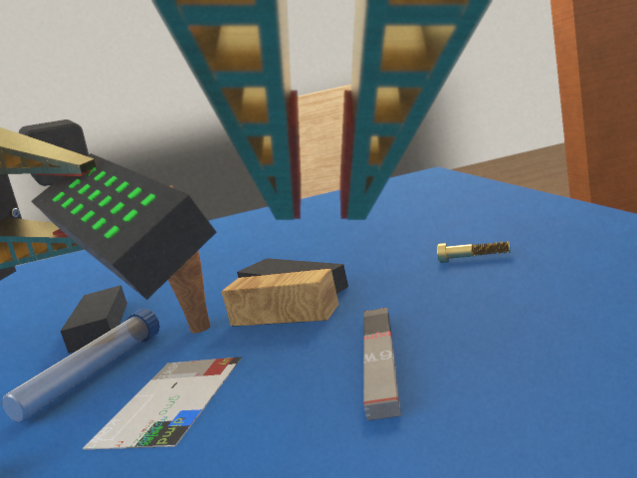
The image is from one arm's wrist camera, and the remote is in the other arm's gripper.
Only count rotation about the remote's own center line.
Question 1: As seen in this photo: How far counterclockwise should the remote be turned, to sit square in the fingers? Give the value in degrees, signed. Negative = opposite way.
-27
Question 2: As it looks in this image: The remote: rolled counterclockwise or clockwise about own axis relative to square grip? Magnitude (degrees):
27 degrees counterclockwise
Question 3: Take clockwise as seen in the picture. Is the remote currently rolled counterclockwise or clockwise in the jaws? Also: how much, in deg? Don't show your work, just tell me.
27 degrees counterclockwise
